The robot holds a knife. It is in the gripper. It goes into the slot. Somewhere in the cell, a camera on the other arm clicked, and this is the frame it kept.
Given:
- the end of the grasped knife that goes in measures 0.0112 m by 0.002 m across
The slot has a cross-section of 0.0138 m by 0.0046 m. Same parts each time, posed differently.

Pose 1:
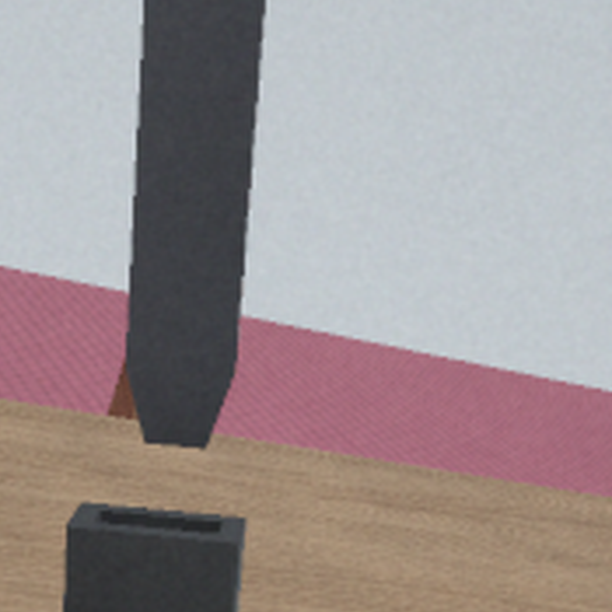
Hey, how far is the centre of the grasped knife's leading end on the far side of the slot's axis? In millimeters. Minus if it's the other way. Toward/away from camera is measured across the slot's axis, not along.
-5.0
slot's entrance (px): (158, 522)
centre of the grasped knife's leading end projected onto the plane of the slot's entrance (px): (169, 536)
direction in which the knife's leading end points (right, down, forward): [-0.05, 0.92, 0.38]
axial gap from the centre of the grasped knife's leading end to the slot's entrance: 10.0 mm

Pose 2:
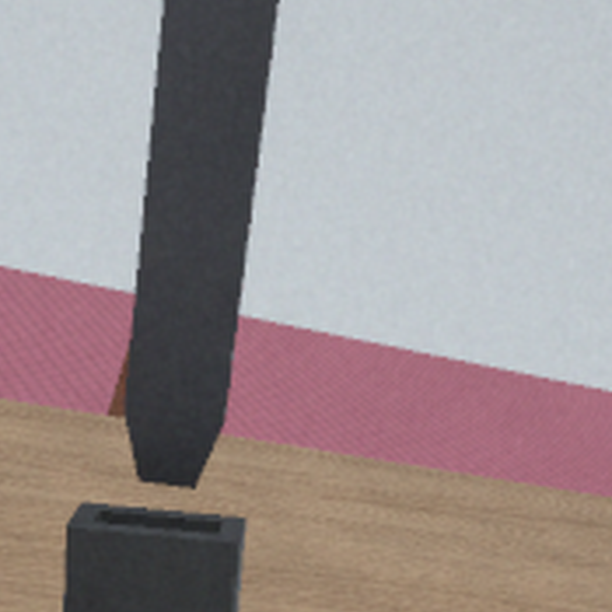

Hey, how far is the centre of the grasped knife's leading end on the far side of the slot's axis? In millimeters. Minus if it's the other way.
+5.7
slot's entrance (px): (158, 522)
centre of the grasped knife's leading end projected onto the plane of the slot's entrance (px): (165, 507)
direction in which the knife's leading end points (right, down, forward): [-0.10, 0.90, 0.42]
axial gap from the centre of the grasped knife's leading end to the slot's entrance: 2.8 mm

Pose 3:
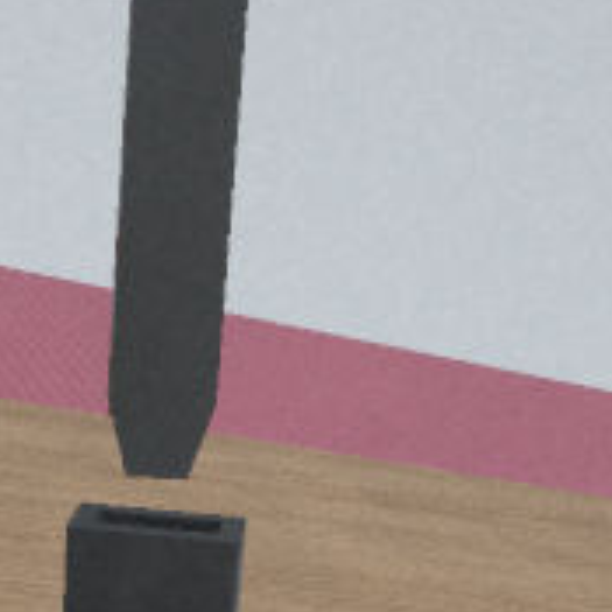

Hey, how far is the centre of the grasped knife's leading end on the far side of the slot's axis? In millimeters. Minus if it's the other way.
-5.5
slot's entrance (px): (158, 522)
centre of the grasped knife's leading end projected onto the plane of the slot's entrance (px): (152, 537)
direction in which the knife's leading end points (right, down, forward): [-0.06, 0.97, 0.25]
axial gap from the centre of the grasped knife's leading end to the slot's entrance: 6.5 mm
